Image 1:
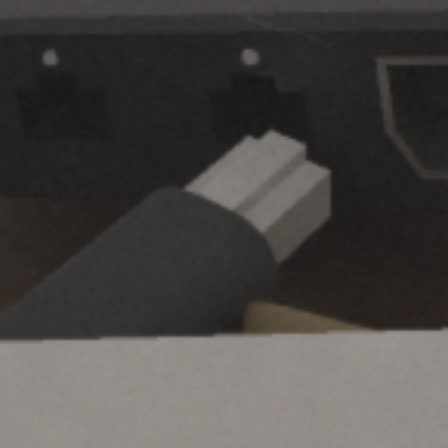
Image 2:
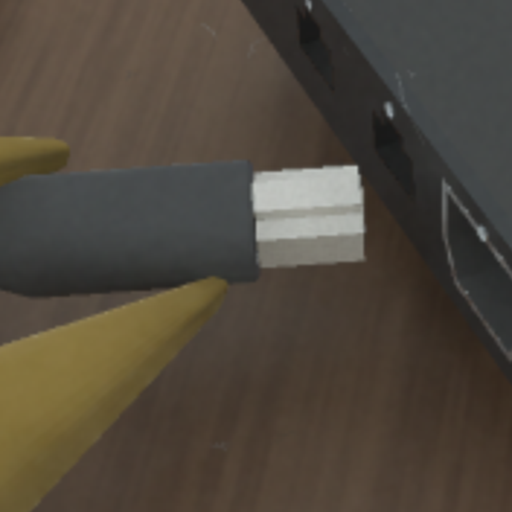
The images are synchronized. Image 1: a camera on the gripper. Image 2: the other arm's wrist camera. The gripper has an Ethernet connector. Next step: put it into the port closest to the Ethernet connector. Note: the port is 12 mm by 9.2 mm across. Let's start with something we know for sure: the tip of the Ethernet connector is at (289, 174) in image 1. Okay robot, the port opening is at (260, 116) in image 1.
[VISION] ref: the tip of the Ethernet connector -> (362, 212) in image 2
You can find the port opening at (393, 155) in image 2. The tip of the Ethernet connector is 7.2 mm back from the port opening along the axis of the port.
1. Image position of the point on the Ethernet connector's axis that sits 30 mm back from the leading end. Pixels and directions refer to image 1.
(129, 315)
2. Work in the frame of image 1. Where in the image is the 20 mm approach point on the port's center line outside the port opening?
(218, 207)
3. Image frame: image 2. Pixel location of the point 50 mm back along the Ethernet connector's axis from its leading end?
(4, 238)
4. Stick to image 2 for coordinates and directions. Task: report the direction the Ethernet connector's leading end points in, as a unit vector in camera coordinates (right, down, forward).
[1.00, -0.07, 0.01]
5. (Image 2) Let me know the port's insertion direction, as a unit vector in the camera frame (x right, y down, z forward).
[0.90, -0.35, 0.25]
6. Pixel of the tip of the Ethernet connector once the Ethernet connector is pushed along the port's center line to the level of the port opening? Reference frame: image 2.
(408, 196)
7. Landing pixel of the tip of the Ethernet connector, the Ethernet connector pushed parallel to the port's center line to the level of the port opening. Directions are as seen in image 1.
(302, 143)
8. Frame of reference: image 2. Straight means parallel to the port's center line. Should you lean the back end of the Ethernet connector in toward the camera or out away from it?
toward
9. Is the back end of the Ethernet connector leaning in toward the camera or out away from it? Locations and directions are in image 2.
away
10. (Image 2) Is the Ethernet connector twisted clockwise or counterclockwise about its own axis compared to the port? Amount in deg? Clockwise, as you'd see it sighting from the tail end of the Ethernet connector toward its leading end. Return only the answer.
Clockwise, 9 degrees
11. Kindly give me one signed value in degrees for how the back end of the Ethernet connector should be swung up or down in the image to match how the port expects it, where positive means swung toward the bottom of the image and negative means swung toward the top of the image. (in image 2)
+16°
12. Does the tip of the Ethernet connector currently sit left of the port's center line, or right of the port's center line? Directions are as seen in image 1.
Right
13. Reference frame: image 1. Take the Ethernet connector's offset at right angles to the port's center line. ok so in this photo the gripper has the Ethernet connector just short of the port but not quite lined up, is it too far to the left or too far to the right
too far to the right
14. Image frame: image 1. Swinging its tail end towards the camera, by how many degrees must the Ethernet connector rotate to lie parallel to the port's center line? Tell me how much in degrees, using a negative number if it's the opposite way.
10
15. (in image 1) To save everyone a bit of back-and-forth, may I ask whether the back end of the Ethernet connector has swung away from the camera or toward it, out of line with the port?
Away
